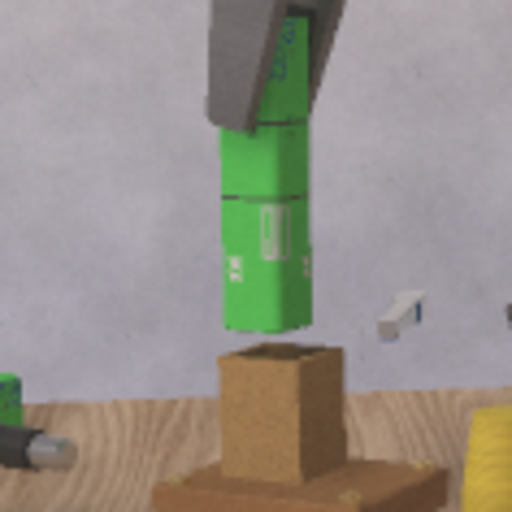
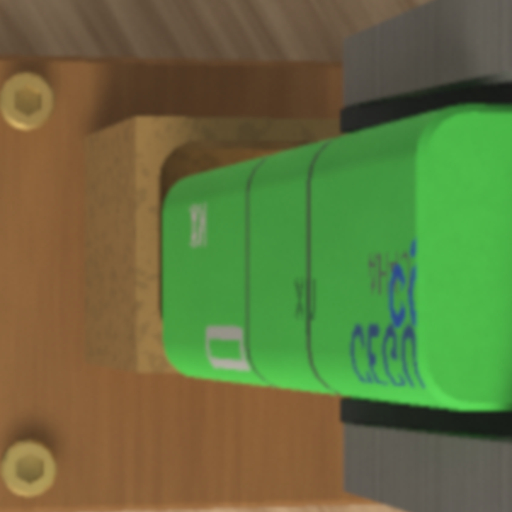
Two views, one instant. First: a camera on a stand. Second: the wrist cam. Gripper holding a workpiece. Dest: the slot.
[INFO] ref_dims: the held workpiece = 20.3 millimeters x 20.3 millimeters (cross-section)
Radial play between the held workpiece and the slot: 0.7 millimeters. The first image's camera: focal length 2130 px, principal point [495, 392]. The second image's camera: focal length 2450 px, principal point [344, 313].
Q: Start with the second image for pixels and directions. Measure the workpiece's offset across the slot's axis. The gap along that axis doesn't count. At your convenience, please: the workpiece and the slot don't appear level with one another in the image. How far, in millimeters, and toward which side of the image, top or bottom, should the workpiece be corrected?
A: Toward the top, 3 mm
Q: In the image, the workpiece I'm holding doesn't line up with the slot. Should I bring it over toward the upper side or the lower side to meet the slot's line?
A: upper
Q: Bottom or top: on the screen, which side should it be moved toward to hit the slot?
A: top
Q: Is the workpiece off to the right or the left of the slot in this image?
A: The left
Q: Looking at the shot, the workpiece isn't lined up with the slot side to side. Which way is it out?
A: Left
